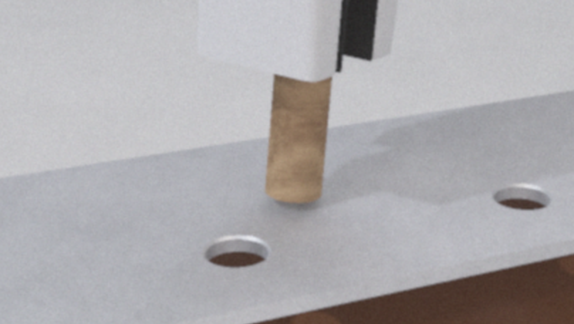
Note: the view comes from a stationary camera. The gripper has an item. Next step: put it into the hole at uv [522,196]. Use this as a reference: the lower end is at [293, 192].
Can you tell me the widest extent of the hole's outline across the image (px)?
57
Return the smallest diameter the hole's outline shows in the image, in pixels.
24
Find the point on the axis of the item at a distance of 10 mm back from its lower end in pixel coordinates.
[298, 136]
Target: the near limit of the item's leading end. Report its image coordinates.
[290, 202]
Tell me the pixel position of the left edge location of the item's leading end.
[265, 189]
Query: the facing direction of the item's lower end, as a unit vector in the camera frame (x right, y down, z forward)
[-0.10, 0.95, 0.31]
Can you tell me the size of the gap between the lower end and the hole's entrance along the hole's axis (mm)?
2
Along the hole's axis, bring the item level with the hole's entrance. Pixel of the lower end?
[293, 200]
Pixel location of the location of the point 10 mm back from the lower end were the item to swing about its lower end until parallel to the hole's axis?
[293, 137]
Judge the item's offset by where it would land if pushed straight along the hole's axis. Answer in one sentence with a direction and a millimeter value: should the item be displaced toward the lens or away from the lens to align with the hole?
It should be displaced 5 mm away from the lens.
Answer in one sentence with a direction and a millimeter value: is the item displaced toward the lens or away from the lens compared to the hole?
It is displaced 5 mm toward the lens.
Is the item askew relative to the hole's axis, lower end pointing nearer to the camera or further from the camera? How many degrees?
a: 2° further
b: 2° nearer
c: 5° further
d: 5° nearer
d
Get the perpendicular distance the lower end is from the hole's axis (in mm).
39
